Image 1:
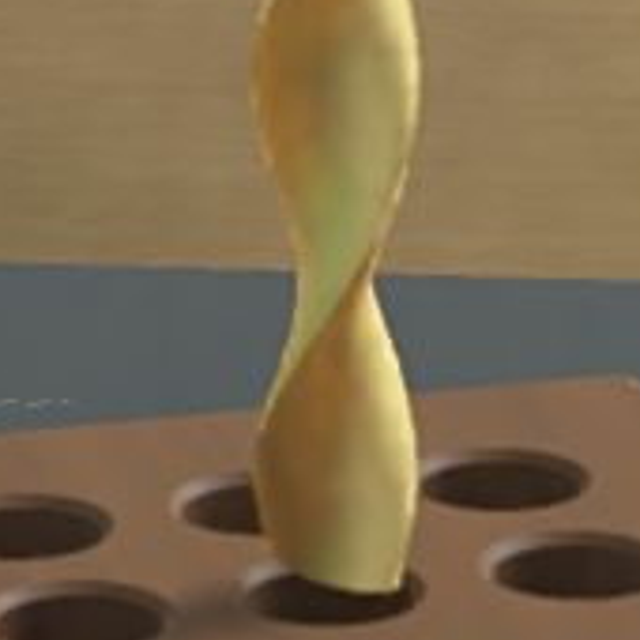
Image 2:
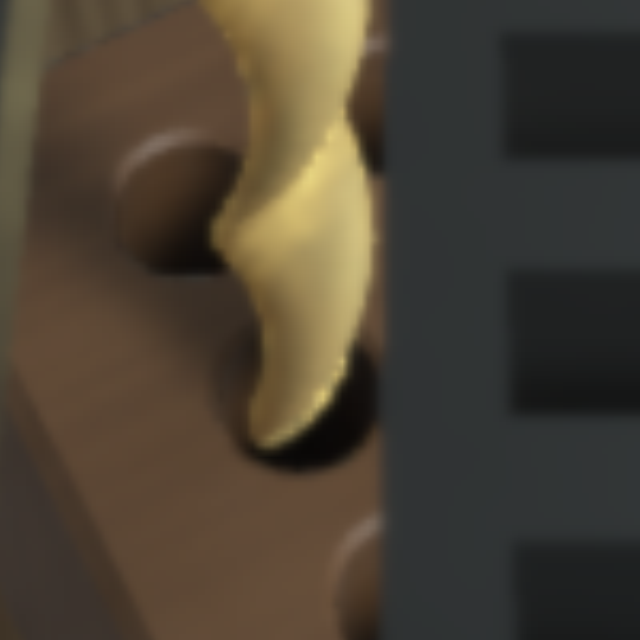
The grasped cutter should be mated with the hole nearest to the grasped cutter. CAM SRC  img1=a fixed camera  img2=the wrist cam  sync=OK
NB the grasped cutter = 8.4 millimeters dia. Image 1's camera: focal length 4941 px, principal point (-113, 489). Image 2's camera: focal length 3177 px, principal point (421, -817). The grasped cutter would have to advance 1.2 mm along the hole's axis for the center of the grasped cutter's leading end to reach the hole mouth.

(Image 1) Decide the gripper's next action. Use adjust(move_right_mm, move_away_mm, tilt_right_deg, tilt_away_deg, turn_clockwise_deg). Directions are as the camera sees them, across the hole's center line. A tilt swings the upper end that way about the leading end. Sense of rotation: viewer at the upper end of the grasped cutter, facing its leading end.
adjust(-0.3, 0.1, 0, 0, 0)
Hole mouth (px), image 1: (329, 590)
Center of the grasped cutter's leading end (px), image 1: (334, 568)
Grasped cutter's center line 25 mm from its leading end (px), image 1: (334, 102)
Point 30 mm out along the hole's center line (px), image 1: (328, 28)
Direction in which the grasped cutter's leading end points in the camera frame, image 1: [0.03, 0.94, 0.35]
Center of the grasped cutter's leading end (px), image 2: (299, 382)
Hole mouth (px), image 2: (300, 389)
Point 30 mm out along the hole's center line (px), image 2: (284, 60)
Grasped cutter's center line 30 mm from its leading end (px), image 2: (284, 50)
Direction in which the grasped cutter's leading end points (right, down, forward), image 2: [0.00, 0.78, 0.63]
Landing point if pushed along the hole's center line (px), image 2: (299, 394)
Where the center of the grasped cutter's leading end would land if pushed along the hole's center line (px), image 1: (334, 590)
